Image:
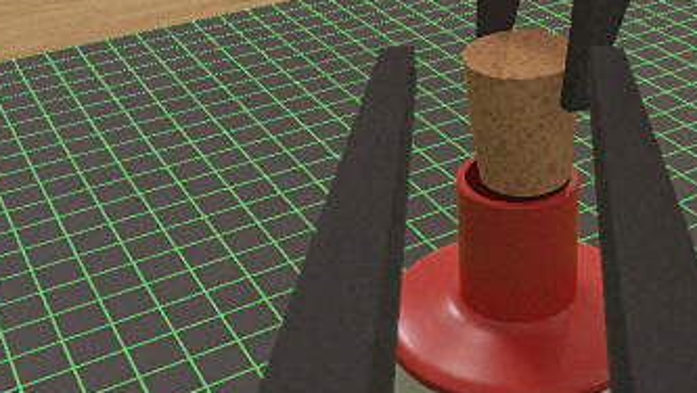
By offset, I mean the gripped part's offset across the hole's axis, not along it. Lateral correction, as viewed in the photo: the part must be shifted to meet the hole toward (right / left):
Left
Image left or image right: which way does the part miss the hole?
Image right
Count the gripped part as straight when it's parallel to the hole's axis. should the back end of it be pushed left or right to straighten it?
right
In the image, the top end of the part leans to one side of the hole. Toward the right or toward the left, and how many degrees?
Toward the left, 1.6°
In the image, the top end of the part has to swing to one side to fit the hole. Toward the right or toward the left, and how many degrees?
Toward the right, 1.6°
